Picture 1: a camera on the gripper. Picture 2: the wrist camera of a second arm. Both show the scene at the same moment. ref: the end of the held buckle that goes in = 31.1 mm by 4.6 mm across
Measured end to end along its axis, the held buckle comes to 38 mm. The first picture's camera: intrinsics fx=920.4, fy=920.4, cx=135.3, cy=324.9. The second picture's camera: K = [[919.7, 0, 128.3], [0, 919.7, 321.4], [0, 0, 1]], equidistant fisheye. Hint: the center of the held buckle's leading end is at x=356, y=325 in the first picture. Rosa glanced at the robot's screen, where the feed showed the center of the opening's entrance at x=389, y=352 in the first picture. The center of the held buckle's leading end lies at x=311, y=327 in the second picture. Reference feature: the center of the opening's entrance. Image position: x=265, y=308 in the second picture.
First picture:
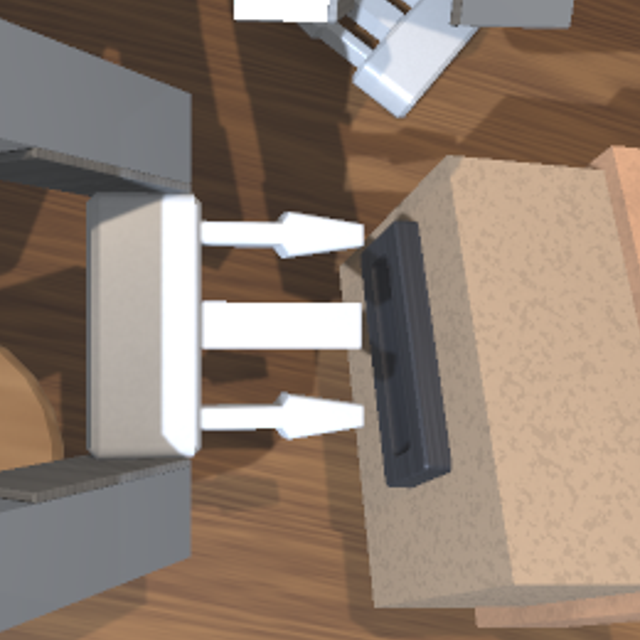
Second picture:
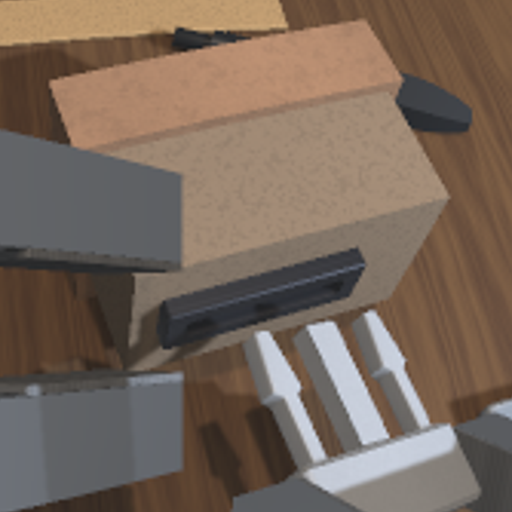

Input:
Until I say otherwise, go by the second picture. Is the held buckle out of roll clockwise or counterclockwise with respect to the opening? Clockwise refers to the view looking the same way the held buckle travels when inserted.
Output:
Clockwise

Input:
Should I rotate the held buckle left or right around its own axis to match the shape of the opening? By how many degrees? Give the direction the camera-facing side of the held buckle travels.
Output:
Left, 21°

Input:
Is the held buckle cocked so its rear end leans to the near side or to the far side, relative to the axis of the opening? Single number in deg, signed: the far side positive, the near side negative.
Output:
3

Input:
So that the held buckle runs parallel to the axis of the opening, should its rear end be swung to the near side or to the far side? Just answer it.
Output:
Near side

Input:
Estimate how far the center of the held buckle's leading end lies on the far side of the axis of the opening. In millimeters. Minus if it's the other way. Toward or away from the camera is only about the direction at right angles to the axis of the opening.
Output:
-12.1

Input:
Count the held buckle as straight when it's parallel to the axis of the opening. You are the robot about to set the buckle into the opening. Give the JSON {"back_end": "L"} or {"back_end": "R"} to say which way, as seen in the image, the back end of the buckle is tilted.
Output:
{"back_end": "R"}

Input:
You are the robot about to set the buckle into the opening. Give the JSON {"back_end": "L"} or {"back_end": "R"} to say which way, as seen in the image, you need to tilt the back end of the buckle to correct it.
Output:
{"back_end": "L"}
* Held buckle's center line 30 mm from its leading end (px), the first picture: x=145, y=325
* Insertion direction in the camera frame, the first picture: [0.98, 0.05, 0.19]
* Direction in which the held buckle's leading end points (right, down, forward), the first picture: [0.99, 0.00, 0.17]
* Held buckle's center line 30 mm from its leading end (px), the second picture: x=387, y=487
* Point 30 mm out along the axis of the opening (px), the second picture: x=327, y=453
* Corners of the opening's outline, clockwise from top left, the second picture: x=186, y=323, x=345, y=279, x=338, y=293, x=183, y=337
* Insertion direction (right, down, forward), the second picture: [-0.31, -0.86, 0.41]
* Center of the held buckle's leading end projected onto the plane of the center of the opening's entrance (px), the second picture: x=286, y=270
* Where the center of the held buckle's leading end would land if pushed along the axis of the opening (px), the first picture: x=433, y=329
